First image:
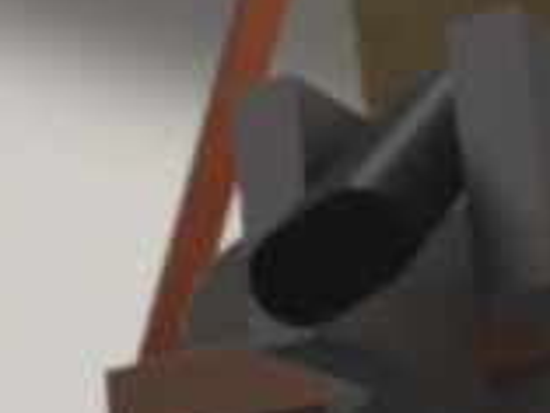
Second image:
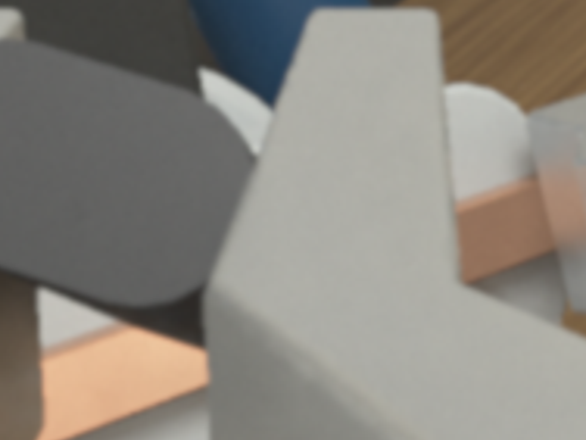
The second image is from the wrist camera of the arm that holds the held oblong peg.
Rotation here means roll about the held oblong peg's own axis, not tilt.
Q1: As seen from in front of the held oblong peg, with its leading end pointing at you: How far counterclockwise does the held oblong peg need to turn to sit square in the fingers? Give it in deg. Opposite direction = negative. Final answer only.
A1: -17

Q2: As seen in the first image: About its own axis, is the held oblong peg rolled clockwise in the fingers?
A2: no

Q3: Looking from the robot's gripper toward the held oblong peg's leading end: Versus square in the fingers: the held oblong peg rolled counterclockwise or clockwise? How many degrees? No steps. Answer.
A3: clockwise, 17°

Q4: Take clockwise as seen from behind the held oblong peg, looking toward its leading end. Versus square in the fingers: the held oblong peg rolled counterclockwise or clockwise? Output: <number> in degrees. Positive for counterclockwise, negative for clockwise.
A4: -17
